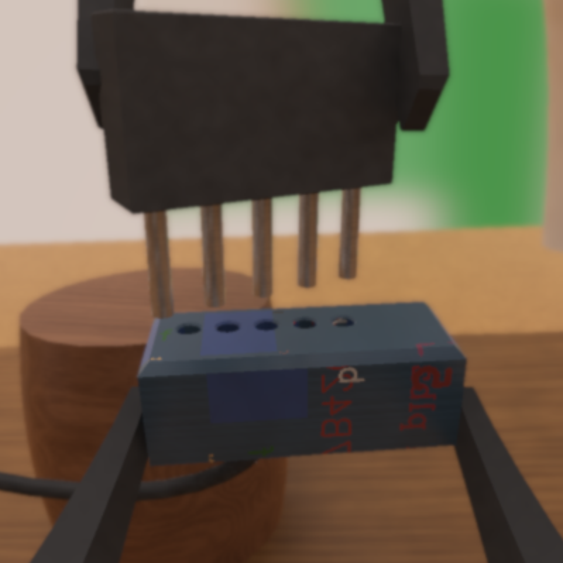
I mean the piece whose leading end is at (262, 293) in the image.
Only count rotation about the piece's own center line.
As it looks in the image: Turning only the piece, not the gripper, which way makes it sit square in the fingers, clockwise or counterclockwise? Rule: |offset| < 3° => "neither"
clockwise

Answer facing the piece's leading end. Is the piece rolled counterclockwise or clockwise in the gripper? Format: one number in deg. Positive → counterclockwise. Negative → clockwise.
-26

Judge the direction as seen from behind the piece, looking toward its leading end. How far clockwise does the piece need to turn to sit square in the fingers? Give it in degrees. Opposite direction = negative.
+26
